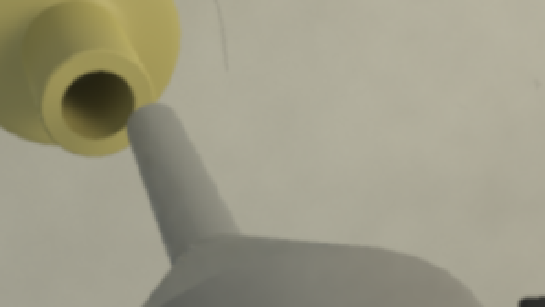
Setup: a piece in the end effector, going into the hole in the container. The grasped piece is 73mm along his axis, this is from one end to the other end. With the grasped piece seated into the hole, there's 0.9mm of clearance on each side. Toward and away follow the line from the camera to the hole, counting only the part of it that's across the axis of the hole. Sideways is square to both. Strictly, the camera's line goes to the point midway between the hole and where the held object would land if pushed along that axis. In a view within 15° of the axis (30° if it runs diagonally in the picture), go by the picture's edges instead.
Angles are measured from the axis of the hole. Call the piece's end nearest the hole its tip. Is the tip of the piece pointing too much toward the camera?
Yes

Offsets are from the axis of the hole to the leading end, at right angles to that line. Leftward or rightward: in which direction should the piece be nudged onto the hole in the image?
Leftward

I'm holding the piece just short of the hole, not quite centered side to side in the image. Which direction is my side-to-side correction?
Leftward.
